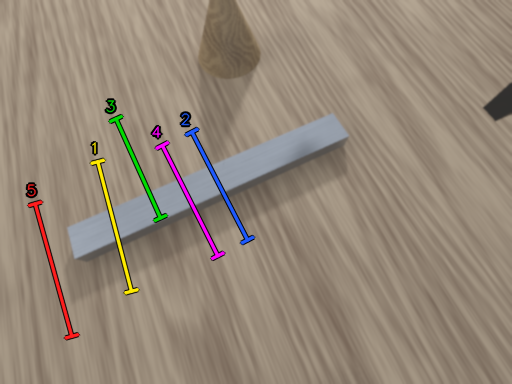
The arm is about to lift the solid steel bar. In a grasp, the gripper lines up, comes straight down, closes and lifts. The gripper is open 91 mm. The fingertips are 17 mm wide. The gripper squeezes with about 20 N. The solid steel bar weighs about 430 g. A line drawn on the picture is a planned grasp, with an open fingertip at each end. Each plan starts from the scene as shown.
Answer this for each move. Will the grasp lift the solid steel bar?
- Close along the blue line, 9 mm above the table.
Yes
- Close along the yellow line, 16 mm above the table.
No
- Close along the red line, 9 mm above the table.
No
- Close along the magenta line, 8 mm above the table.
Yes
